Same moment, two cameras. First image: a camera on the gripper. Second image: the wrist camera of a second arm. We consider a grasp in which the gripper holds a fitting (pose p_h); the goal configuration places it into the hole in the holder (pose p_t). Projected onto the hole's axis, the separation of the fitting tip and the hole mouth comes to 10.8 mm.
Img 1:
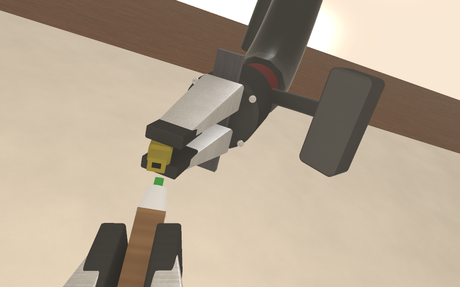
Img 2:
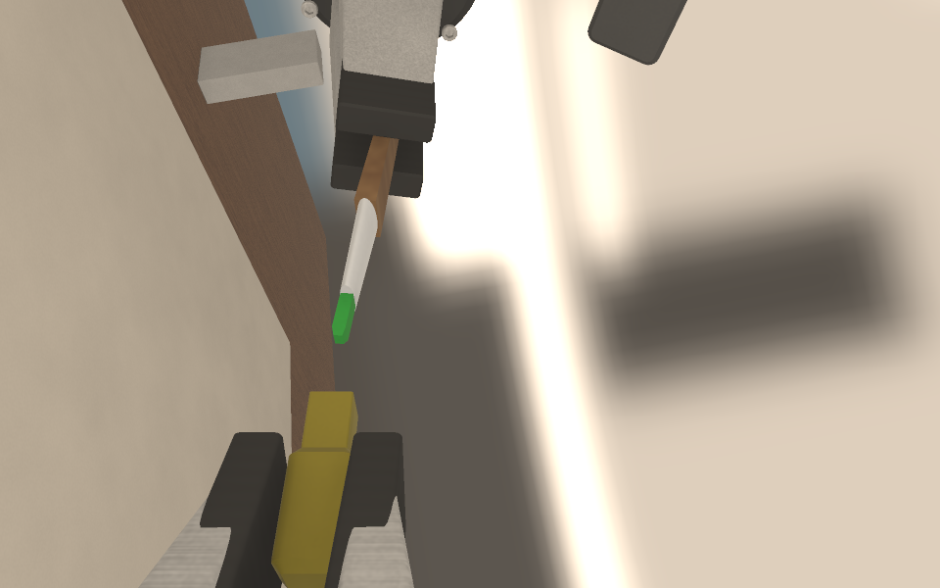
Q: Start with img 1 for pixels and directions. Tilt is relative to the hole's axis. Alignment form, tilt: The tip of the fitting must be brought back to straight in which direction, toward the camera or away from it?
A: The tip must be brought back 5° toward the camera.

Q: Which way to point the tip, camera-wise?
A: Toward the camera.

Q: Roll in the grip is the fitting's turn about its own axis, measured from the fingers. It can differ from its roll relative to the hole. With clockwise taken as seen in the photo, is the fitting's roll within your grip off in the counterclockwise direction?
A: No

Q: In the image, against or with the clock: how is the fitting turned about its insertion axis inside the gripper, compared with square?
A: with the clock
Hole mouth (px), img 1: (156, 165)
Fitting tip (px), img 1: (159, 179)
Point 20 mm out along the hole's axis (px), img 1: (149, 188)
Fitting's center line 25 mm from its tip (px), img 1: (152, 209)
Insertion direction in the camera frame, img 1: [-0.06, -0.41, 0.91]
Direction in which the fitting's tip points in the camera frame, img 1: [-0.09, -0.33, 0.94]
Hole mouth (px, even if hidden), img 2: (334, 405)
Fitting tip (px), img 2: (338, 339)
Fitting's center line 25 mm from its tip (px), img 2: (364, 232)
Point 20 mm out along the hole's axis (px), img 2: (347, 307)
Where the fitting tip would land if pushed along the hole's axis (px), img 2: (331, 395)
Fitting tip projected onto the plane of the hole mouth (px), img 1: (162, 167)

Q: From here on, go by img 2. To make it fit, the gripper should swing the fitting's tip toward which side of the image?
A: Right
